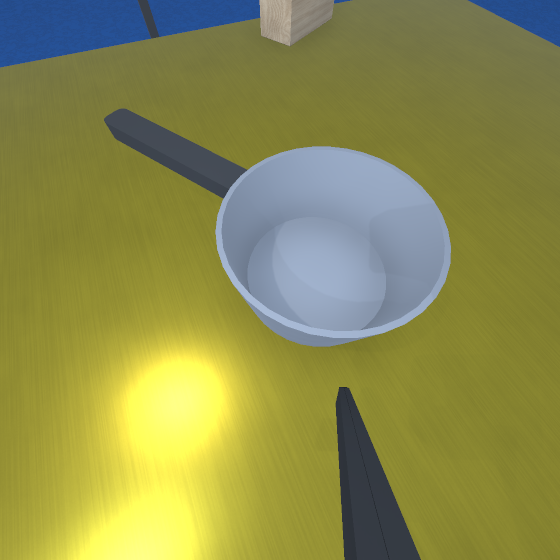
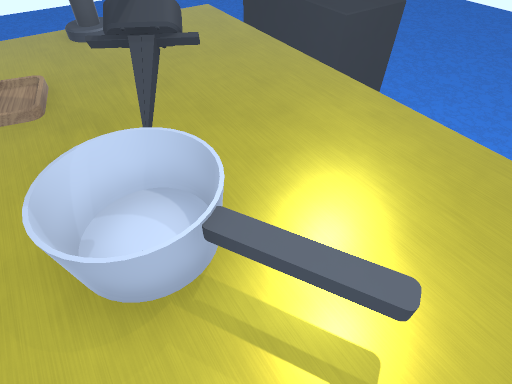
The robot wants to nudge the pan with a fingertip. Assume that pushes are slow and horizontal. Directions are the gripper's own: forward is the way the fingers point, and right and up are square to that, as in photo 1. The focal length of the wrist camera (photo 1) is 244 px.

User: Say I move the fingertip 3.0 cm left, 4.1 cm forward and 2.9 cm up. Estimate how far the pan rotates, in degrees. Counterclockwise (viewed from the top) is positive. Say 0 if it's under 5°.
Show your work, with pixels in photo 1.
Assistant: The push goes from (341, 393) to (286, 300).
In photo 1, it goes mostly up.
The center of mass is at (311, 252). Projected to the push's height, it's at (314, 236).
The push's line passes left of the center of mass.
Pushing up, left of the center of mass, turns it clockwise.
Answer: -12

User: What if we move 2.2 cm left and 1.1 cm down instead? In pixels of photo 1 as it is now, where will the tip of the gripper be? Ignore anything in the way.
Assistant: (297, 405)

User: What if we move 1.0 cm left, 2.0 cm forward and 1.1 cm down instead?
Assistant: (317, 376)

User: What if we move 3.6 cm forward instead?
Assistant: (330, 343)

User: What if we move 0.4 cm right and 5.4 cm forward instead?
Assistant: (331, 326)

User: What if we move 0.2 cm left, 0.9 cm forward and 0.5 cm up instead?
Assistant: (335, 373)

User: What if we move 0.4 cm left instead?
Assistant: (334, 393)

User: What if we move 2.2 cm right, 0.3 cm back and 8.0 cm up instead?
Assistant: (440, 255)
